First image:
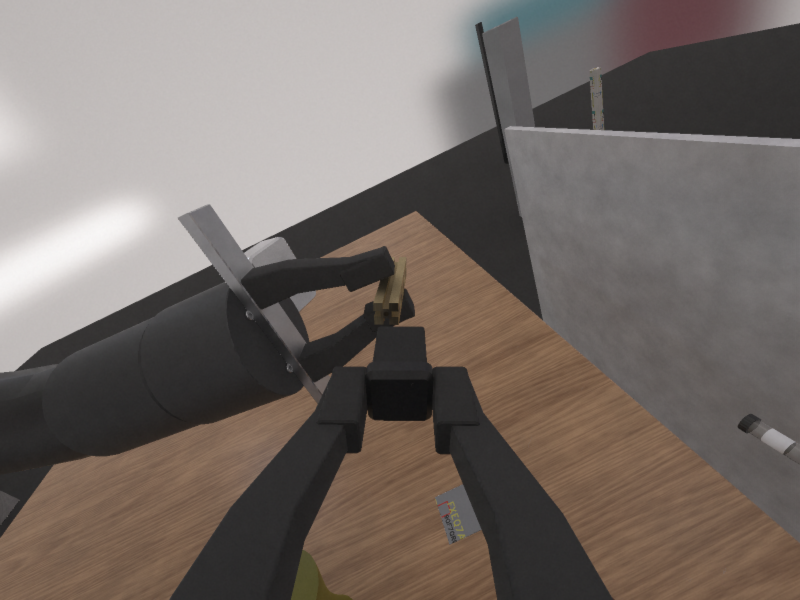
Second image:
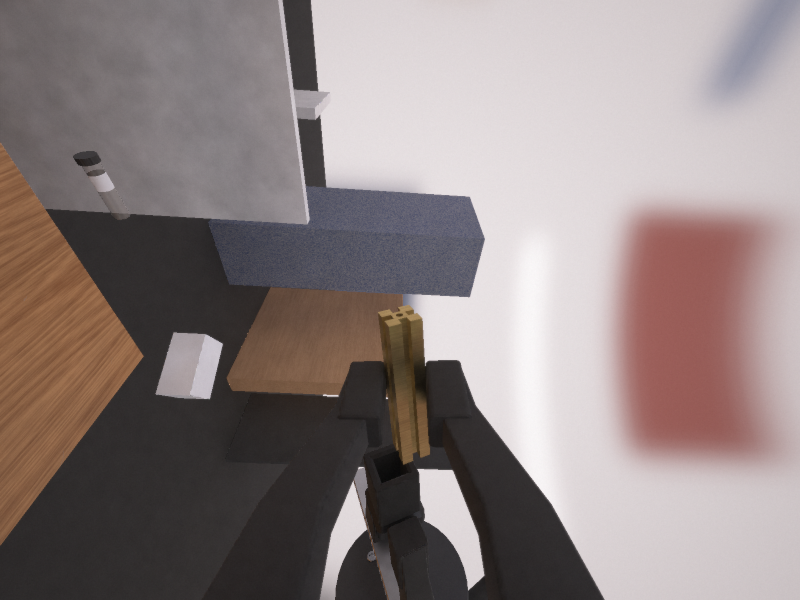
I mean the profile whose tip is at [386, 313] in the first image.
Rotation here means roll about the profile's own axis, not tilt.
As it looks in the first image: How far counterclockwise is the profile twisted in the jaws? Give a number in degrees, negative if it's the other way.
-22.7
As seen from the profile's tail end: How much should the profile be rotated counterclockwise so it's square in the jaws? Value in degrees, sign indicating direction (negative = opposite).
-22.7
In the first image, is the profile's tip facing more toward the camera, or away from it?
Toward
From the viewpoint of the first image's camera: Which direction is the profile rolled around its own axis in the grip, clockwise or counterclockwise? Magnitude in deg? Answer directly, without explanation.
Clockwise, 22.7°
